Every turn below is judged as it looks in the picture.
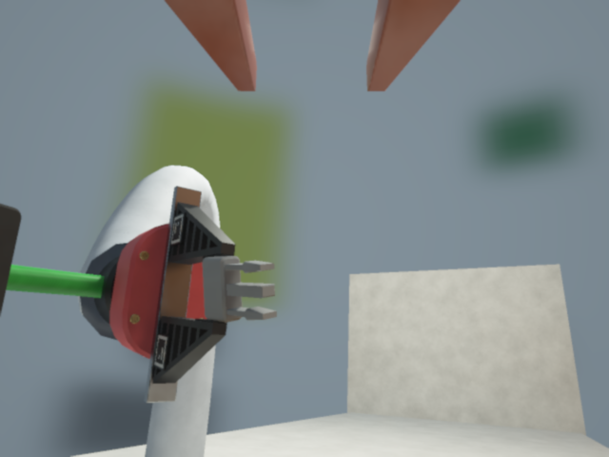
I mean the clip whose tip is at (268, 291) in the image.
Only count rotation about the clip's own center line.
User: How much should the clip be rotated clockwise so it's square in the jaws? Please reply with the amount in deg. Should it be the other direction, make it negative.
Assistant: +12.2
